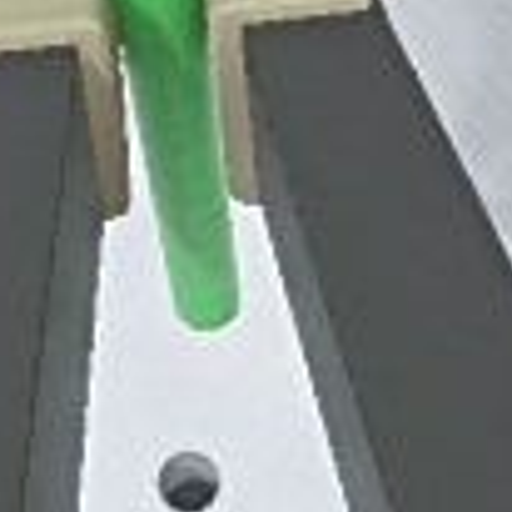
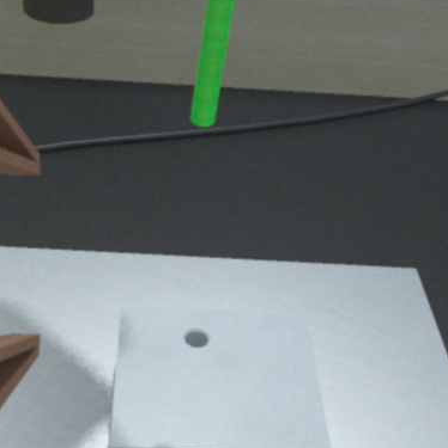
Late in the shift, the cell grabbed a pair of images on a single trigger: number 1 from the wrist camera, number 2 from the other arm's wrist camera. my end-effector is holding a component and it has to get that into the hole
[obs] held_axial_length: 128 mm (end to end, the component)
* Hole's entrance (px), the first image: (188, 480)
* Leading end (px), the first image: (206, 298)
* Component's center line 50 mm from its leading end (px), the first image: (167, 58)
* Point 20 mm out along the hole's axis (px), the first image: (179, 447)
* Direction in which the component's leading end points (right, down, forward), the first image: [0.16, 0.49, 0.86]
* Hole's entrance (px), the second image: (196, 338)
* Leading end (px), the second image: (202, 119)
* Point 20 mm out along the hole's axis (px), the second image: (201, 291)
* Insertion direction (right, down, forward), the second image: [-0.09, 0.79, 0.61]
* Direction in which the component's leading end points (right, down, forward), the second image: [-0.14, 0.75, 0.65]
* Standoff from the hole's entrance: 82 mm
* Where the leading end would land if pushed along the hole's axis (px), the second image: (181, 343)
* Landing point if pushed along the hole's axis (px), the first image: (236, 477)
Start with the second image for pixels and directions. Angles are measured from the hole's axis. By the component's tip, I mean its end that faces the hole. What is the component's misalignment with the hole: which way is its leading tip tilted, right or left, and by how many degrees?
Left, 2.8 degrees
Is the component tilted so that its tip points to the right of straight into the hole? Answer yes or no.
no
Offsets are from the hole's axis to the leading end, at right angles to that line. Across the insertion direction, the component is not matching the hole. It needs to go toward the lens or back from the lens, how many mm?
Back from the lens, 3 mm.
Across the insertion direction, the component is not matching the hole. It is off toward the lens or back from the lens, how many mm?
Toward the lens, 3 mm.
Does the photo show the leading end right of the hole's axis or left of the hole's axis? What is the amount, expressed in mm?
Left, 5 mm
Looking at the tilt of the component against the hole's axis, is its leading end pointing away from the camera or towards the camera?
Away
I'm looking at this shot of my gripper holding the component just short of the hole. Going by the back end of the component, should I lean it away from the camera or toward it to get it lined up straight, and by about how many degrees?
Away from the camera, 3.5°
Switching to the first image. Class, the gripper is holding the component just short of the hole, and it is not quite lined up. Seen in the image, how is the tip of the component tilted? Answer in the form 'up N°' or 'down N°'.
down 4.5°
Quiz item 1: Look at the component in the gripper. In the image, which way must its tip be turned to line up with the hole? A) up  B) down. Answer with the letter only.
A
